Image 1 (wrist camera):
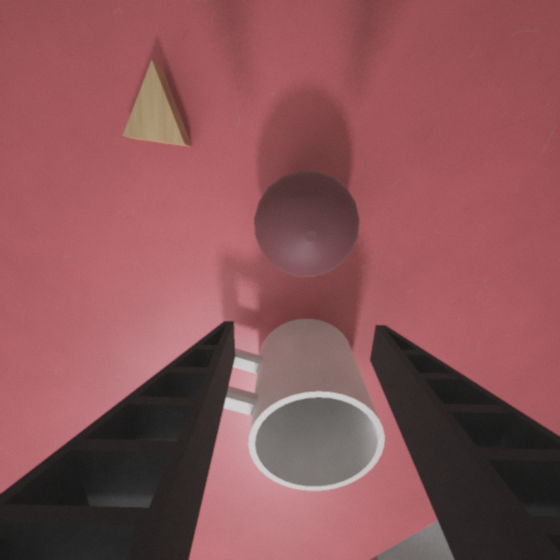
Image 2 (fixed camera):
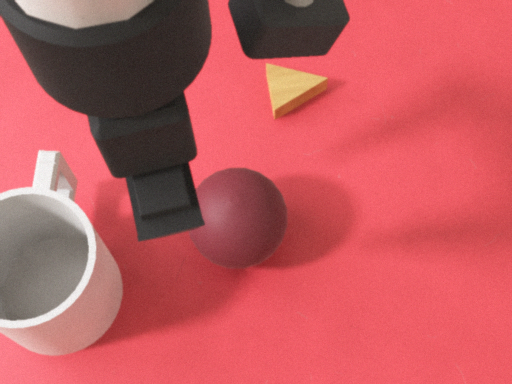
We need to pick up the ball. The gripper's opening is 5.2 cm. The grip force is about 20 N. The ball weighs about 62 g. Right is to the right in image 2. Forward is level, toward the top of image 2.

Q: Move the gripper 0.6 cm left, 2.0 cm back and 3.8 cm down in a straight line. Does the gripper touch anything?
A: No.
